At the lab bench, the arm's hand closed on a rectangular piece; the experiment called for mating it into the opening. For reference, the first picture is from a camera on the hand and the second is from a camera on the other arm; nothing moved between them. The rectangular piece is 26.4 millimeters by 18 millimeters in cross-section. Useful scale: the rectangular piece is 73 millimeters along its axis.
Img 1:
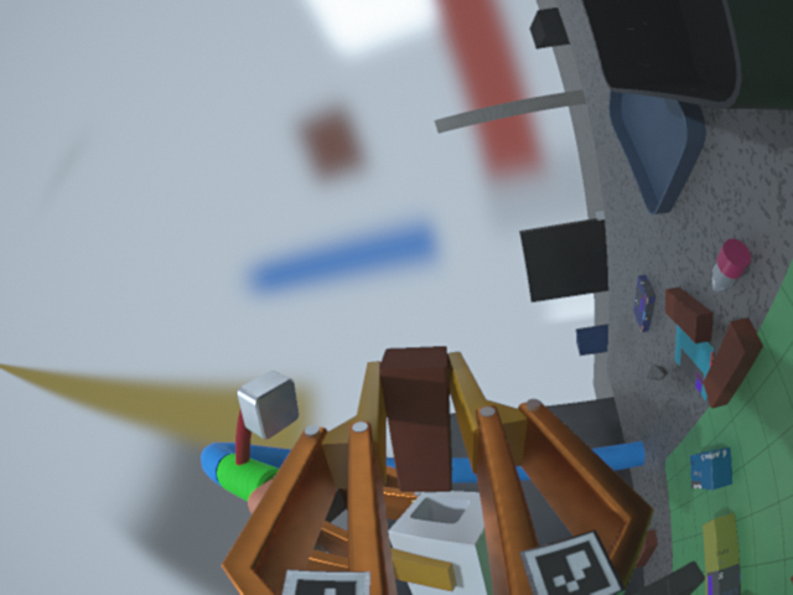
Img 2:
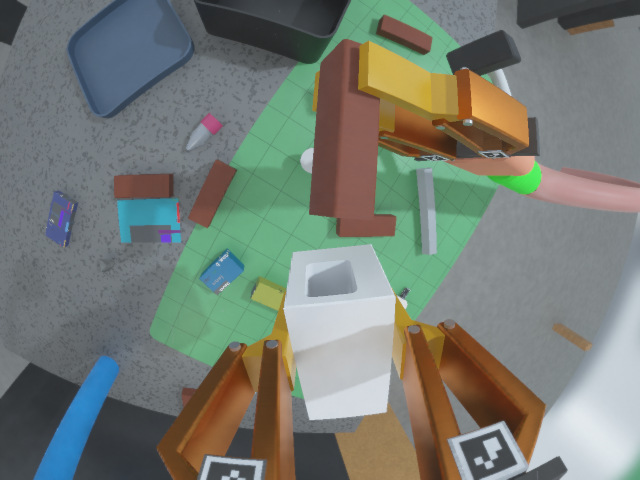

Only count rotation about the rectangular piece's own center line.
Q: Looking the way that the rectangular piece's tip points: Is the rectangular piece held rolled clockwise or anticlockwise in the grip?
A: Clockwise
